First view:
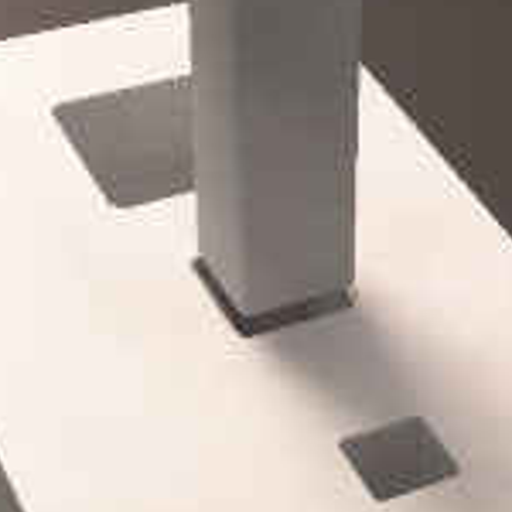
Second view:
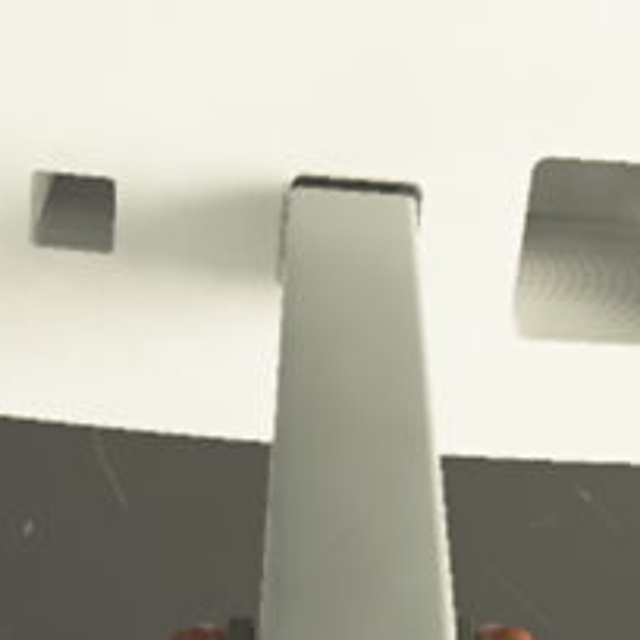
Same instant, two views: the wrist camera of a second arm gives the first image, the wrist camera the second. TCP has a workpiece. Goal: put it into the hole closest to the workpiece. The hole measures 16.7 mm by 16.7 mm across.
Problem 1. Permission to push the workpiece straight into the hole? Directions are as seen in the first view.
Yes. It's lined up and straight, so push it straight in.
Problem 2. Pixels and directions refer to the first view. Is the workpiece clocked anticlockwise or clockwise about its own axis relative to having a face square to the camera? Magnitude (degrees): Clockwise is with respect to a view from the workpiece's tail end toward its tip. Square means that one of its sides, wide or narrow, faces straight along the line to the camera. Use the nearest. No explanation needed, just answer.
Anticlockwise, 24°
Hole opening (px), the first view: (275, 281)
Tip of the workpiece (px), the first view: (275, 265)
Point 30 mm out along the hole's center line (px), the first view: (274, 97)
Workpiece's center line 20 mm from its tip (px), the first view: (274, 143)
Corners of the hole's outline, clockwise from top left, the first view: (193, 261), (306, 230), (358, 300), (242, 335)
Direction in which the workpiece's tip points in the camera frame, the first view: [-0.09, 0.78, 0.61]
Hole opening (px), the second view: (348, 237)
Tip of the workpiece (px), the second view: (348, 247)
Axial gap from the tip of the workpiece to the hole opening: 2.9 mm
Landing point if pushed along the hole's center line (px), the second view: (347, 237)
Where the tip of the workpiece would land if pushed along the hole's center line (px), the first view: (275, 281)
